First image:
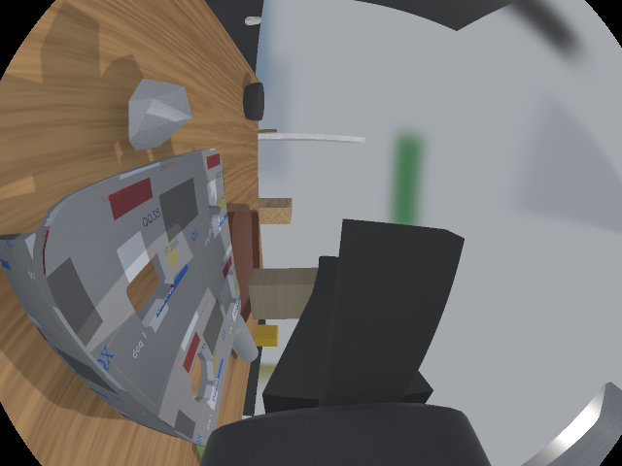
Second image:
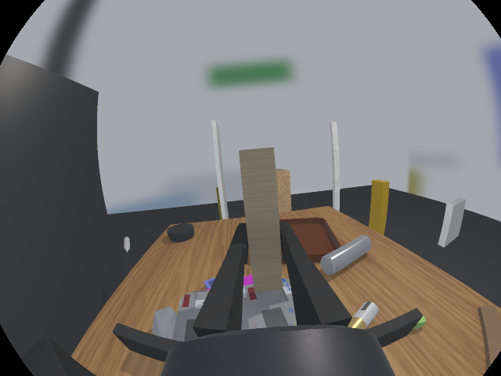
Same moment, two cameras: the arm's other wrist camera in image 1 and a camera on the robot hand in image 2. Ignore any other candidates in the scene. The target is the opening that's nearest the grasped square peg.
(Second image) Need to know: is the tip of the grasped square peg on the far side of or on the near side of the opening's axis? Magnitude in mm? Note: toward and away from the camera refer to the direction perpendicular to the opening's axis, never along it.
0.0 mm
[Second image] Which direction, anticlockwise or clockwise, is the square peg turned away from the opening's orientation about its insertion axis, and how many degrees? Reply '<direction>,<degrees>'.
clockwise,11
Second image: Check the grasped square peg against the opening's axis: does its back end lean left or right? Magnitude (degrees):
0°
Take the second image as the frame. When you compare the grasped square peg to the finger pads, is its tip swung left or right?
Right
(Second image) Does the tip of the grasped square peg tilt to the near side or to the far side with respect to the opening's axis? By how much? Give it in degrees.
3° to the near side
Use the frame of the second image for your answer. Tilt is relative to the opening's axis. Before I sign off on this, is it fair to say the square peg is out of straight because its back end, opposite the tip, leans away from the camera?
Yes
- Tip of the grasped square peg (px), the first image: (253, 293)
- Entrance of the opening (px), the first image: (229, 296)
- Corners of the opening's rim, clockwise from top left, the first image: (230, 268), (237, 298), (229, 324), (219, 294)
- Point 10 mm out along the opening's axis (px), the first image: (244, 297)
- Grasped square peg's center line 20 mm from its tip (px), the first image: (284, 292)
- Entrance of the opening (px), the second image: (272, 295)
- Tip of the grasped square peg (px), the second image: (267, 282)
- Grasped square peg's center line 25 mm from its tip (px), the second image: (265, 259)
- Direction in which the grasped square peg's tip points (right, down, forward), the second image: [0.09, 0.98, 0.15]
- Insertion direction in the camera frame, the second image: [0.08, 0.98, 0.20]
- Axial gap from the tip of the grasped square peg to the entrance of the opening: 16.1 mm
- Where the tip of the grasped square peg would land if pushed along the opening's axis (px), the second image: (268, 295)
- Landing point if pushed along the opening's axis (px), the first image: (228, 292)
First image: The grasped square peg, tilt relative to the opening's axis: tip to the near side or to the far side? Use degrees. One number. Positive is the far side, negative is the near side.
-2
